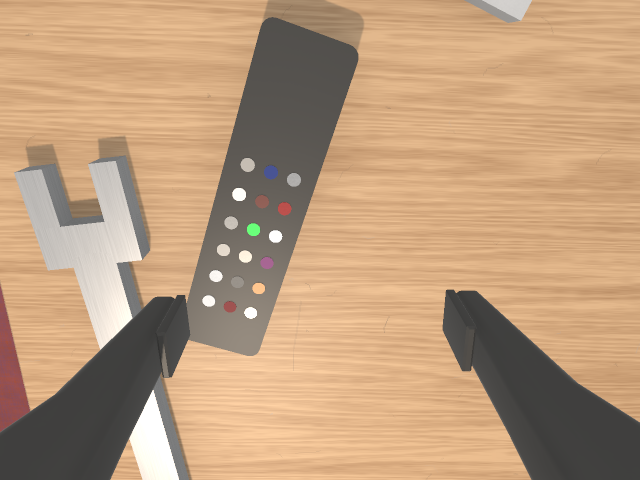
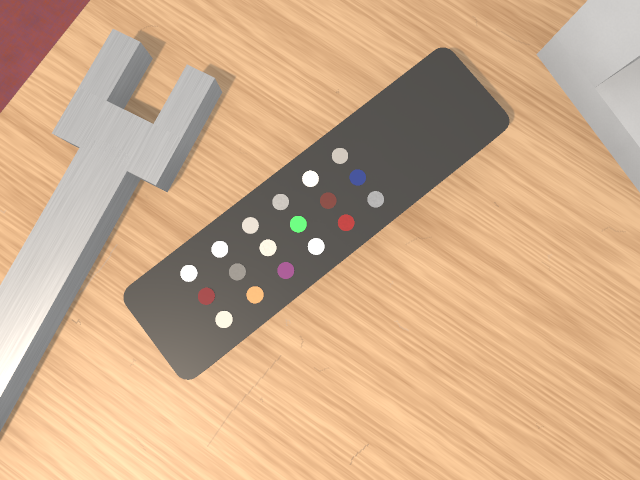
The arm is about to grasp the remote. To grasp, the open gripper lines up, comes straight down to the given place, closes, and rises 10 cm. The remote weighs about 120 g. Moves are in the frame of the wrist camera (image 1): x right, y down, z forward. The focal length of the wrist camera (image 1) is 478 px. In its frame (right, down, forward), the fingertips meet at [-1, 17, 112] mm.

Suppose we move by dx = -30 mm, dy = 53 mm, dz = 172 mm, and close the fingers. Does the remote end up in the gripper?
No

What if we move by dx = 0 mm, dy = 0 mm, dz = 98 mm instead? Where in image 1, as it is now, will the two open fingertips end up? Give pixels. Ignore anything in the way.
[249, 279] and [385, 277]

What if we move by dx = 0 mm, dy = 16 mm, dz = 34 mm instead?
[218, 350] and [415, 346]

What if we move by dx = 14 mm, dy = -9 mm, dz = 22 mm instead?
[259, 270] and [472, 266]

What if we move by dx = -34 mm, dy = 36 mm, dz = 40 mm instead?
[116, 406] and [304, 402]
